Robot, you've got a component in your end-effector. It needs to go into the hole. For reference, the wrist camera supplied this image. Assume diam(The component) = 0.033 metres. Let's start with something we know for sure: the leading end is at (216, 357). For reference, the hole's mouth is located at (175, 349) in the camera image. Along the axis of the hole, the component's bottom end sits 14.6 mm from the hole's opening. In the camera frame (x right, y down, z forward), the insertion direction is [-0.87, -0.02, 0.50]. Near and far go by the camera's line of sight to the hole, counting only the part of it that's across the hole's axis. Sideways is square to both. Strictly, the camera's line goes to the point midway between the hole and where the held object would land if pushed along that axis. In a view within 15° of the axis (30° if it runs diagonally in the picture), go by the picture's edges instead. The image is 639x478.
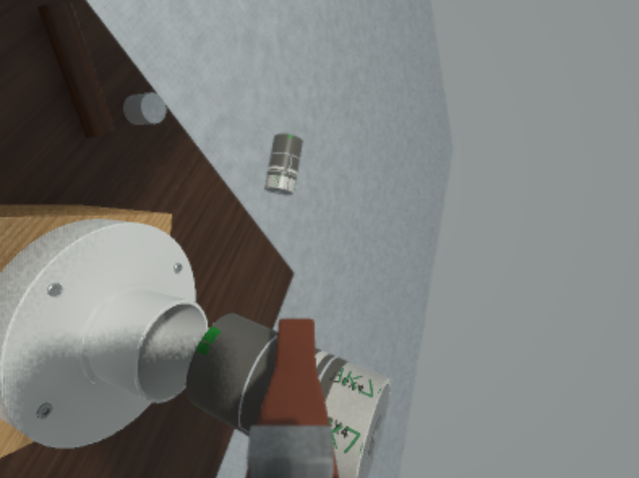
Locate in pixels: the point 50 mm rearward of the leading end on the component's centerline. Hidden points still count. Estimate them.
(341, 418)
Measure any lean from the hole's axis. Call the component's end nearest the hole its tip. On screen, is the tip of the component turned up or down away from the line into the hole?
up
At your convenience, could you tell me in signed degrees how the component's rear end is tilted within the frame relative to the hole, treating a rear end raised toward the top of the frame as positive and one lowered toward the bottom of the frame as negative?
-6.3°
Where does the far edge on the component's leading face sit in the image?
(235, 363)
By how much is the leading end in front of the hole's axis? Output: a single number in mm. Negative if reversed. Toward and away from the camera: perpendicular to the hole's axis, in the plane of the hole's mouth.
-6.5
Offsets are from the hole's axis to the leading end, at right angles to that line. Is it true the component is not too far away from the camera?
No
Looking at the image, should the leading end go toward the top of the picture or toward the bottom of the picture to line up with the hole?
Down
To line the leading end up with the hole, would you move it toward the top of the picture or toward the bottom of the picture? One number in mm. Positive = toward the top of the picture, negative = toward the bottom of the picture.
-1.9
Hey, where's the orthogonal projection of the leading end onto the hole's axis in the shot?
(204, 359)
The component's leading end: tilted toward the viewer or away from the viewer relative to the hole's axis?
Toward
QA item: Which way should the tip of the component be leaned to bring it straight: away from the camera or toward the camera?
The tip should be leaned 7.9° away from the camera.
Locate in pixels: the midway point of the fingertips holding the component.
(296, 373)
